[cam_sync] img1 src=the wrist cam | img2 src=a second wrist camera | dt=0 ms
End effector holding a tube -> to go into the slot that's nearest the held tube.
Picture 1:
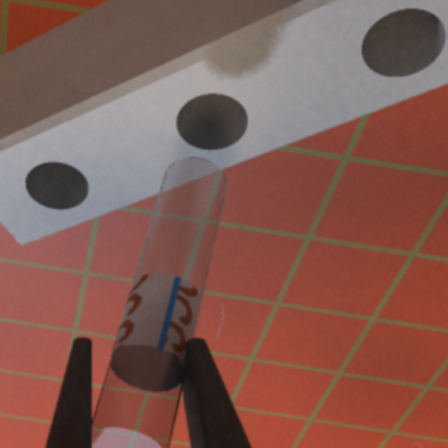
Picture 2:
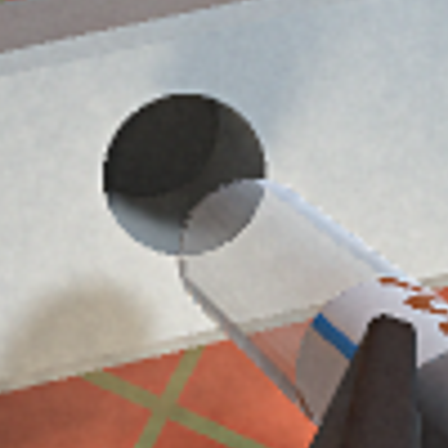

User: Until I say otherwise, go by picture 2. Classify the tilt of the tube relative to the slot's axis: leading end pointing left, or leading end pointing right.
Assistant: Left
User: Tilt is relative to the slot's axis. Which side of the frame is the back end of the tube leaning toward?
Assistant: Right
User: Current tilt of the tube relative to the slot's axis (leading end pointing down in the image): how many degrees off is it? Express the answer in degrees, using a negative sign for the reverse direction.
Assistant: -3
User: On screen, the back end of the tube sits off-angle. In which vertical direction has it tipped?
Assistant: Down
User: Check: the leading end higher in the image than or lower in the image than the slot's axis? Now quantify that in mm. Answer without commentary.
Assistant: Lower, 2.5 mm
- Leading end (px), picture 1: (195, 179)
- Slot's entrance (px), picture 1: (211, 122)
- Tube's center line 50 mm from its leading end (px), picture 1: (140, 395)
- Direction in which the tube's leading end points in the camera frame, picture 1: [0.26, -0.74, 0.62]
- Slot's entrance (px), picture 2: (185, 175)
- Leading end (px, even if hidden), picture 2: (246, 249)
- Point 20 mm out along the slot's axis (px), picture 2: (221, 221)
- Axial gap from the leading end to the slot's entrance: 19.1 mm
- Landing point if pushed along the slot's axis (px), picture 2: (210, 202)
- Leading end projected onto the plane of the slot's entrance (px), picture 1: (198, 115)
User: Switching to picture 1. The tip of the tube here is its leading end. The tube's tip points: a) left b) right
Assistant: b
